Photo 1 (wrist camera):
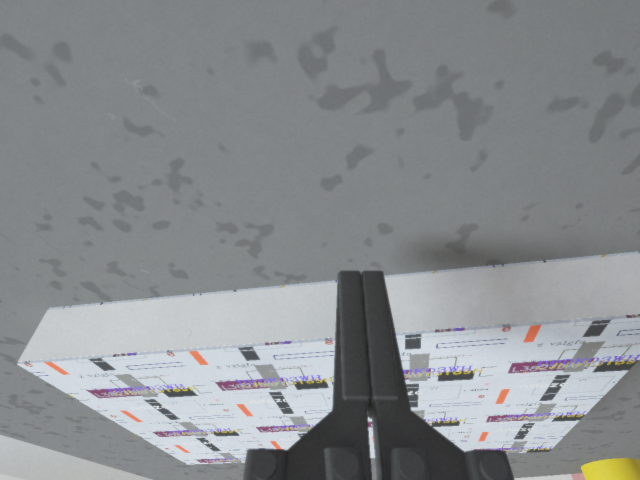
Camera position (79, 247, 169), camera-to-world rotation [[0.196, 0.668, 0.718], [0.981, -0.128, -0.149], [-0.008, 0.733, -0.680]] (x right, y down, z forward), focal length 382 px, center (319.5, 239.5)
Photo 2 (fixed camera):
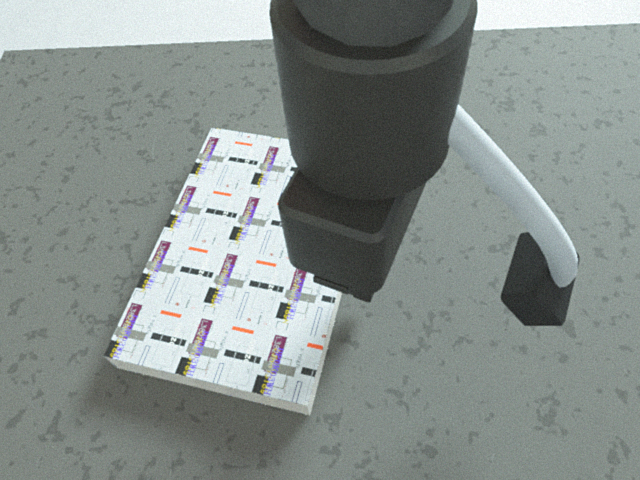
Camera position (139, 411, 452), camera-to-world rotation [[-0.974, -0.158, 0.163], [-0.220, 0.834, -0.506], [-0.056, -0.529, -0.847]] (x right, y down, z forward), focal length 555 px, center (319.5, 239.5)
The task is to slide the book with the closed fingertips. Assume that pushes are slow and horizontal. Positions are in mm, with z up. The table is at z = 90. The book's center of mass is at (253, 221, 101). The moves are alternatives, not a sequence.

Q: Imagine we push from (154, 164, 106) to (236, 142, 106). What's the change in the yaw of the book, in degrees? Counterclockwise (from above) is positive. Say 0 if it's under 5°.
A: 24

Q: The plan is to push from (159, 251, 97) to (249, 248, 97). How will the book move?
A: It slides, and turns clockwise by about 20° (seen from above).

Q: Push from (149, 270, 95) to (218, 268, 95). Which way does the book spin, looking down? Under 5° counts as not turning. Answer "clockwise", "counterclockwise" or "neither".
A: clockwise

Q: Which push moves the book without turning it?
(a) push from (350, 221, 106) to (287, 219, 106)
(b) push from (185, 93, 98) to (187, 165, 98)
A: (a)

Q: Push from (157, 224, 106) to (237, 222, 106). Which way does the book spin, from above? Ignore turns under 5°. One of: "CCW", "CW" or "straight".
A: straight

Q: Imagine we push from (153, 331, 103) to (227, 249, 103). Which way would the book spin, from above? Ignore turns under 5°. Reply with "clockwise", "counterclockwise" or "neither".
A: clockwise

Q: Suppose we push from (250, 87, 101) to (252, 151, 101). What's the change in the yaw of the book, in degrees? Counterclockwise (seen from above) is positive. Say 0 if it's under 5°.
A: 0

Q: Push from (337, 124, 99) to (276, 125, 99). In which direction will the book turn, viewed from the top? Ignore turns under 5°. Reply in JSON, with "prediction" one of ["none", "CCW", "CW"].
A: {"prediction": "CW"}

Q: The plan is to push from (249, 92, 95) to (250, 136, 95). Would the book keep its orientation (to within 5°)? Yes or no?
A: Yes

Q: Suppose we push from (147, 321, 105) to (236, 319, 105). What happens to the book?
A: It slides, and turns clockwise by about 20° (seen from above).
